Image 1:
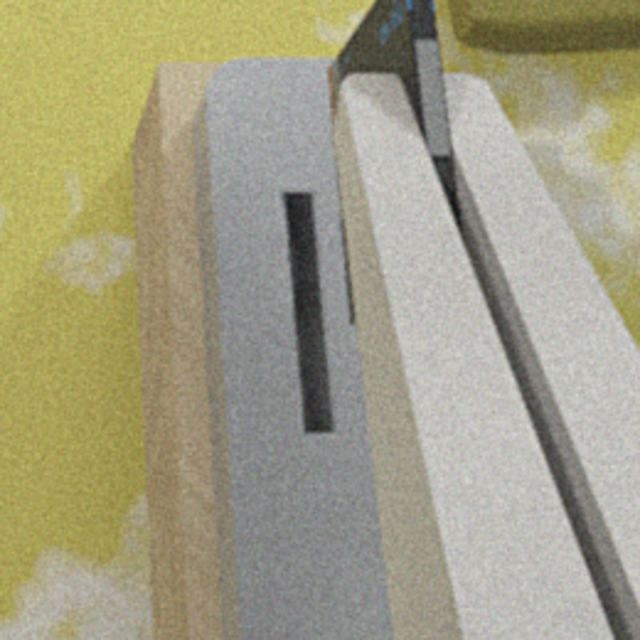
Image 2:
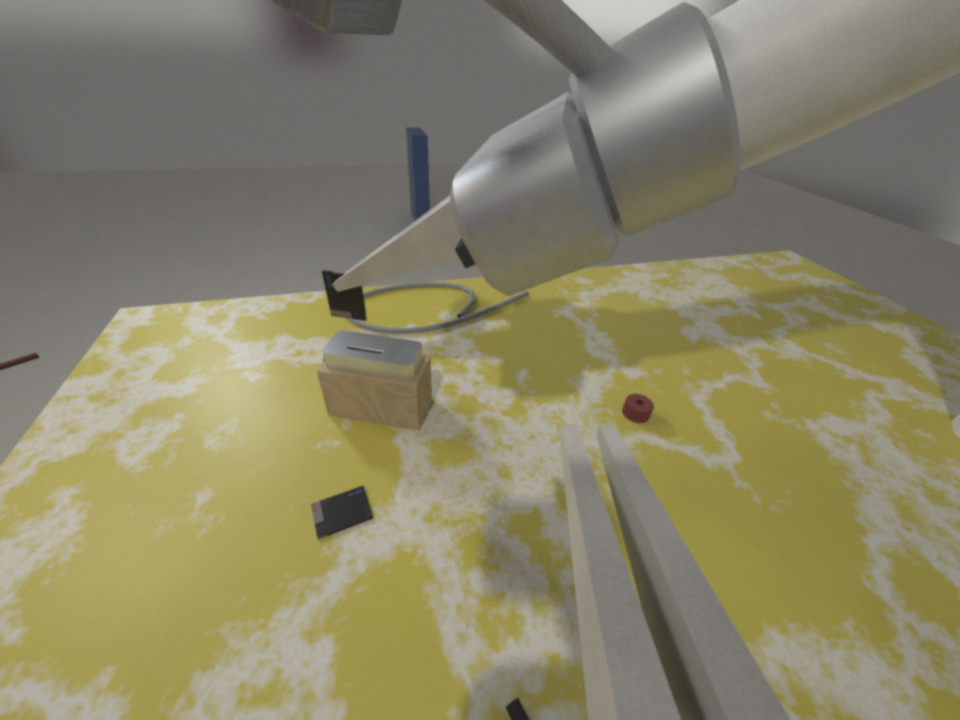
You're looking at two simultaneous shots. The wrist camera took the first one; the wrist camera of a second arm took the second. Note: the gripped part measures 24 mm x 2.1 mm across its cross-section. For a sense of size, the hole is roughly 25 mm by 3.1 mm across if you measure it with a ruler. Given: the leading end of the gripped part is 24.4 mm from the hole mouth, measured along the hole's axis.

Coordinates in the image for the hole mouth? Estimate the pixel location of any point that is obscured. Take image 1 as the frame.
(308, 308)
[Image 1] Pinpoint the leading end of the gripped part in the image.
(348, 193)
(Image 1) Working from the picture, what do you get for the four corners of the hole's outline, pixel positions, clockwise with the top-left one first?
(284, 191), (312, 191), (334, 433), (304, 433)
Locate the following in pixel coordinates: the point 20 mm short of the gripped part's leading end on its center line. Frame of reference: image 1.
(397, 144)
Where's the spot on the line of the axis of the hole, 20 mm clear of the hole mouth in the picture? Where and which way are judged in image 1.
(346, 279)
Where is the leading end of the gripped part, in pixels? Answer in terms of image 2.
(349, 318)
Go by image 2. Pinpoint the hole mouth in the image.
(364, 349)
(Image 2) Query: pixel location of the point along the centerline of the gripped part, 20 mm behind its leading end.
(344, 290)
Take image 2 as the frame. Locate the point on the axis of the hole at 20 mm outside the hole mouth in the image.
(360, 325)
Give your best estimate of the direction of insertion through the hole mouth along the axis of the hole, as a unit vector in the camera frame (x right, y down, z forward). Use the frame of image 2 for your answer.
[-0.05, 0.78, 0.62]
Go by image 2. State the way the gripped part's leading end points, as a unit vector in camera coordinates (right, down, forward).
[-0.05, 0.78, 0.62]
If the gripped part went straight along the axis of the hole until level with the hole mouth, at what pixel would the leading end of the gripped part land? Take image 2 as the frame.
(354, 348)
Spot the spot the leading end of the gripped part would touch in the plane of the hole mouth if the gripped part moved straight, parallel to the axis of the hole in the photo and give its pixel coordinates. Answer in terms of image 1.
(303, 239)
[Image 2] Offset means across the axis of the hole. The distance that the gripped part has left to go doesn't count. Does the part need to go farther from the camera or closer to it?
Closer to the camera, by 4 mm.
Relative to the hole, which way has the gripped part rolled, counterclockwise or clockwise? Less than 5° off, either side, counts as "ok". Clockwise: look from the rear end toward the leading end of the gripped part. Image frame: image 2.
ok
